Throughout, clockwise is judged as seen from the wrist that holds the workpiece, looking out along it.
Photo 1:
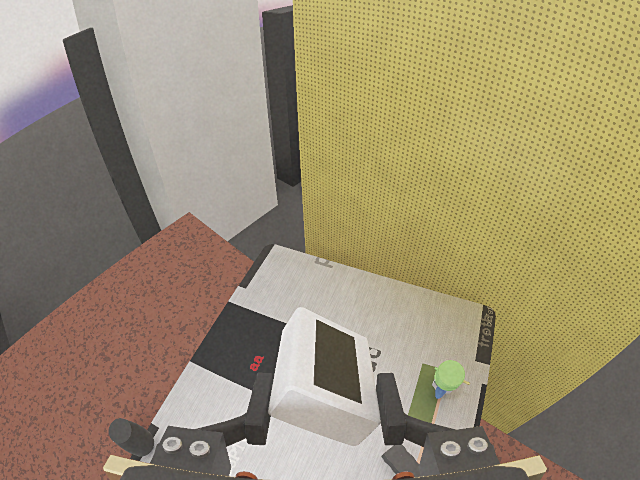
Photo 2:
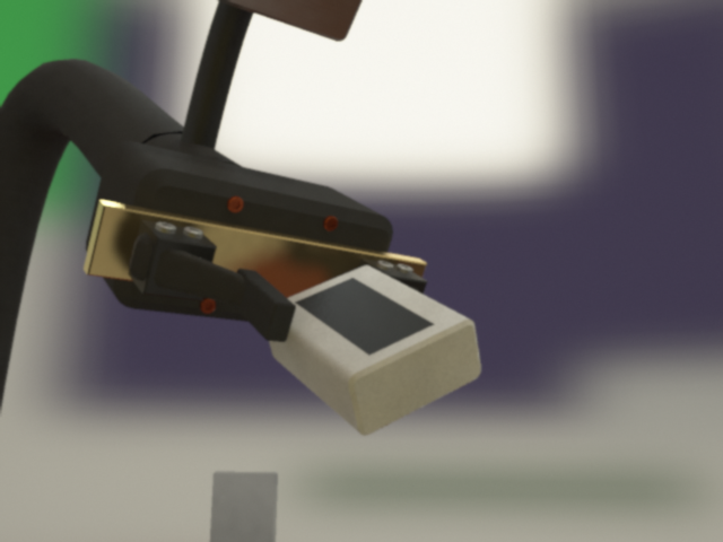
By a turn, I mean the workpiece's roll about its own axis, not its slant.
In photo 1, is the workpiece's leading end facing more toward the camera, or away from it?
away
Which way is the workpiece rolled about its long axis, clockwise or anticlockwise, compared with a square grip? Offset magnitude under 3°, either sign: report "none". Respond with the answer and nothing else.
clockwise
